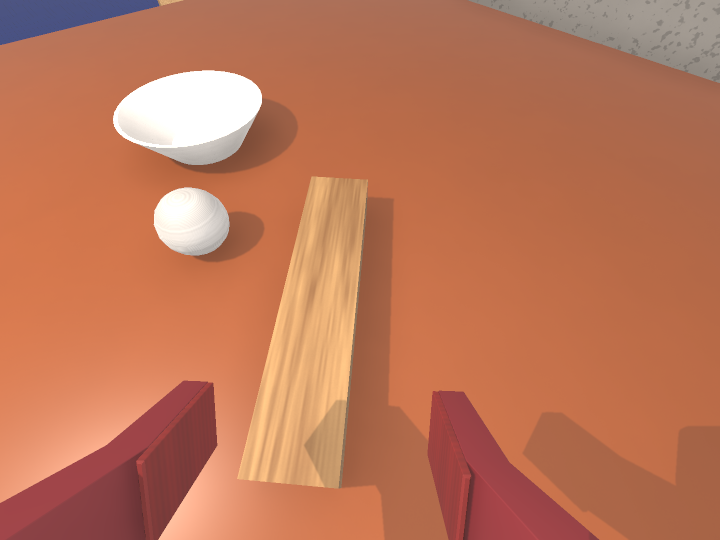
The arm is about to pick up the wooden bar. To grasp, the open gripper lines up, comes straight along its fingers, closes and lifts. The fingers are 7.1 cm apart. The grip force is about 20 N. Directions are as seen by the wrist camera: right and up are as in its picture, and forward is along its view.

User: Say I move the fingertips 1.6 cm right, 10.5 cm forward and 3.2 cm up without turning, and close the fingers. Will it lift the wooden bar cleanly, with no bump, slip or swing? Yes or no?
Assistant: No

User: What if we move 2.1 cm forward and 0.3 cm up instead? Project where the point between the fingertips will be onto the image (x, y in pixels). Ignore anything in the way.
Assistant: [328, 387]

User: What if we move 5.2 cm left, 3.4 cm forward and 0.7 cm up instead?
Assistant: [212, 366]

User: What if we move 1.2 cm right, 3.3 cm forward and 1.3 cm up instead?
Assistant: [358, 352]

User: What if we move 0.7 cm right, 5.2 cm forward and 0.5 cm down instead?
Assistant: [349, 378]
